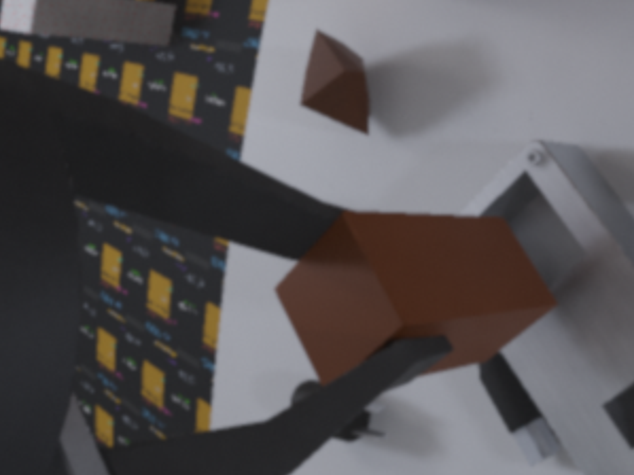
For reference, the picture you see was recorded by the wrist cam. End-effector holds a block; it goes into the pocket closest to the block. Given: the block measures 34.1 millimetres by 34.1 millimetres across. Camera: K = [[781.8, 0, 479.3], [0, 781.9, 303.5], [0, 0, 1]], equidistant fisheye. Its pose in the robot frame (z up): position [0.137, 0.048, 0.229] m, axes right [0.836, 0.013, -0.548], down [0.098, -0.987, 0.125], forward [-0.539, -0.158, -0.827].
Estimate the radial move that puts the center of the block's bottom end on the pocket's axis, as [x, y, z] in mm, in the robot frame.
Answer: [-0.5, 14.1, 0.0]

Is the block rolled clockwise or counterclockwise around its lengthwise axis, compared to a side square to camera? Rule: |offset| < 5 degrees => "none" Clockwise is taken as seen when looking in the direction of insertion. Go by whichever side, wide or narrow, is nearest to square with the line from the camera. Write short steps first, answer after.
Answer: Across its leading end, its midline runs from x=470, y=250 to x=520, y=332
Square to the camera, that would run from x=490, y=240 to x=499, y=340
So it's rolled about 30° counterclockwise
Final answer: Counterclockwise

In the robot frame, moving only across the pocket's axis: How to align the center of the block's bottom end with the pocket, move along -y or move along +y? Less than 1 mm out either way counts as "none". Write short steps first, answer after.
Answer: Move down in the image ≈ -13.9 mm, along [0.21, -0.98, 0.00]
Move farther from the camera ≈ -2.5 mm, along [-0.98, -0.21, 0.00]
y: -13.9 × -0.98 + -2.5 × -0.21 = 14.1 mm
Final answer: +y

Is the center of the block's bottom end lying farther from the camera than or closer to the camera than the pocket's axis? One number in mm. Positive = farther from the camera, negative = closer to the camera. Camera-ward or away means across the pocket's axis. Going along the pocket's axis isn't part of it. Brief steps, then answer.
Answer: Leading end at x=495, y=290, pocket at x=519, y=244
Gap along the axis ≈ 16.1 mm
Pushed straight in, it lands at x=520, y=285
Its miss has a component of 6.3 px farther from the camera
Scale that way ≈ 2.51 px/mm
Offset = 6.3 / 2.51 = 2.5 mm
Final answer: +2.5

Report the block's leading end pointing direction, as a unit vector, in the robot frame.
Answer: [0.02, -0.06, -1.00]

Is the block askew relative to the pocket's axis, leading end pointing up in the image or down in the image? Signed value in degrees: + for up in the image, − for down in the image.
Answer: -3

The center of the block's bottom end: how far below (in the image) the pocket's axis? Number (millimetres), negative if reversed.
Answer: +13.9

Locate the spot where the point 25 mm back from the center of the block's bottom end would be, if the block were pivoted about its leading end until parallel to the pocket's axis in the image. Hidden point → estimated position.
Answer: x=451, y=299

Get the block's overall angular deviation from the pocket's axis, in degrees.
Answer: 4
